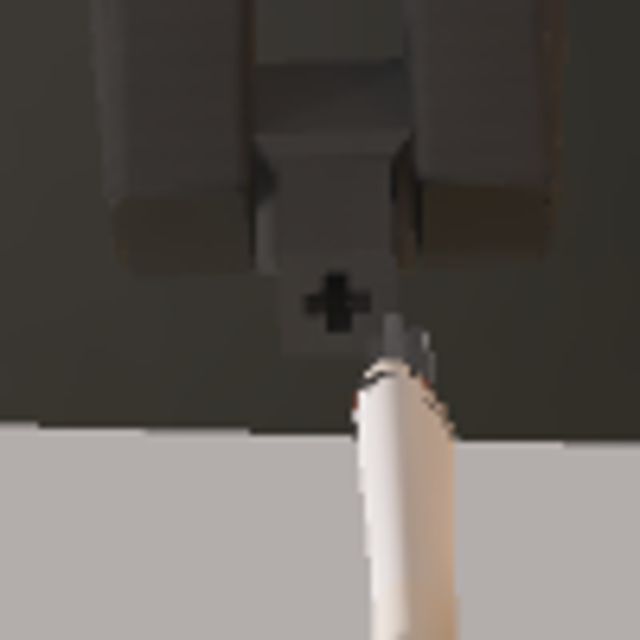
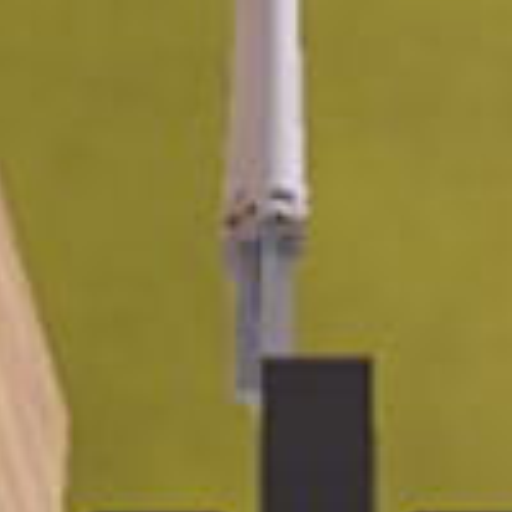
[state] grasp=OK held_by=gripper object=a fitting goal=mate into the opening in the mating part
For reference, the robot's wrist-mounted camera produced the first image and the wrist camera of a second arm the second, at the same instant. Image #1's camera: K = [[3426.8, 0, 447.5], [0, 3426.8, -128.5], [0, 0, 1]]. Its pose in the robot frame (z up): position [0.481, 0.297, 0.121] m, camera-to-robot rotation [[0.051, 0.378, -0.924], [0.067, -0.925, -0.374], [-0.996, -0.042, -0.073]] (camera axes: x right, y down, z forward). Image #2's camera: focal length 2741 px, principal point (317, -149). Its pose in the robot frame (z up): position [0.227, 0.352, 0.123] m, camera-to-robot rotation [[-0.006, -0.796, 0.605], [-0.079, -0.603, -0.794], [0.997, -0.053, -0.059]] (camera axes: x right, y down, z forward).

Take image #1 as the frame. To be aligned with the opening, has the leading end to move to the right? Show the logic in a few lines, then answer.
Leading end at (398, 338), opening at (337, 303)
Gap along the axis ≈ 0.2 mm
Pushed straight in, it lands at (398, 336)
Its miss has a component of 58.8 px to the right
Scale that way ≈ 16.9 px/mm
Offset = 58.8 / 16.9 = 3.5 mm
Answer: no
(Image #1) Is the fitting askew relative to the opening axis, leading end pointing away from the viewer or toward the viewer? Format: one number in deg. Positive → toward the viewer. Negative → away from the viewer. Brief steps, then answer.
If it were straight, the fitting would be seen about 30° from end-on
It's seen about 30° from end-on
Its back end leans 30 - 30 = 0°
Answer: 0
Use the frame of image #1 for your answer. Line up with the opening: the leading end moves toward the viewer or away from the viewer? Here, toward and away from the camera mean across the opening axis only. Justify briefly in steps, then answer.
Image #1: leading end at (398, 338), opening at (337, 303)
Image #2: leading end at (261, 397), opening at (317, 382)
Let g be the gap along the axis, d the offset away from image #1's camera, and s the offset to the right in image #1
s ≈ 3.5 mm
In image #1 it looks 2.2 mm out along the axis: 0.49 g + 0.87 d - 0.02 s = 2.2
In image #2 it looks -0.9 mm out along the axis: 0.9 g - 0.44 d + 0.01 s = -0.9
Solving: g = 0.2 mm, d = 2.5 mm
Answer: toward
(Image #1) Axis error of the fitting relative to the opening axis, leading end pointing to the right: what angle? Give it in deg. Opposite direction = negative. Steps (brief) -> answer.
Leading end at (398, 338)
20 mm back along its center line: (409, 524)
If it were straight, that would be at (409, 524)
The difference has a component of 0.0 px to the left
At about 18.55 px/mm, that's 0.0 / 18.55 = 0.0 mm
Its back end leans asin(0.0 / 20) = 0° that way
Answer: 0
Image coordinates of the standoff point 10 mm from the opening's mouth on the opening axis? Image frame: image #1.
(340, 391)
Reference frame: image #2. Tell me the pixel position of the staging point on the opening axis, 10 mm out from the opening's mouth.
(317, 239)
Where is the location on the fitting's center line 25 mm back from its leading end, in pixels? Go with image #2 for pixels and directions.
(265, 61)
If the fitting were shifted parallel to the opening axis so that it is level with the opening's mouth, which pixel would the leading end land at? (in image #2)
(261, 399)
